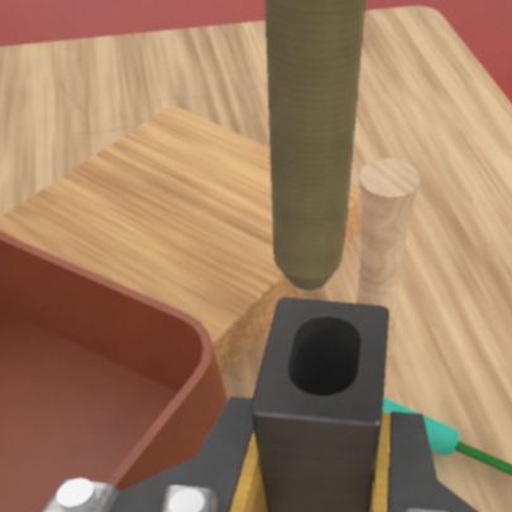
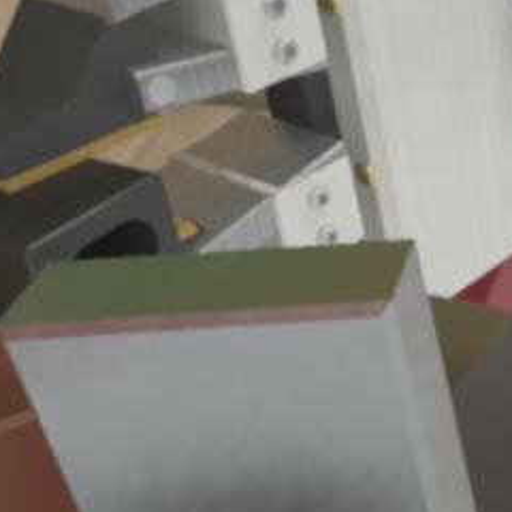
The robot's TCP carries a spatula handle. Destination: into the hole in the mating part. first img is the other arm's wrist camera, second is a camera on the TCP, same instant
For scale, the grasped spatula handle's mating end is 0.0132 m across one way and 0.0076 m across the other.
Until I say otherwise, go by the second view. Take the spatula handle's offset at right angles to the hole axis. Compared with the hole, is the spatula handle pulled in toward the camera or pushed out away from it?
Pushed out

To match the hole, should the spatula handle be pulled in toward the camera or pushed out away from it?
Pulled in

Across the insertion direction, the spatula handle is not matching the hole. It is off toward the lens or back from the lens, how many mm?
Back from the lens, 3 mm.

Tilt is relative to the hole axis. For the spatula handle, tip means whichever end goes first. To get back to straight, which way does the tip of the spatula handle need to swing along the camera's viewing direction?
Toward the camera

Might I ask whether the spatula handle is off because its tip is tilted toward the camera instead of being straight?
No

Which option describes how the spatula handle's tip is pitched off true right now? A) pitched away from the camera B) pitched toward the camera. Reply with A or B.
A
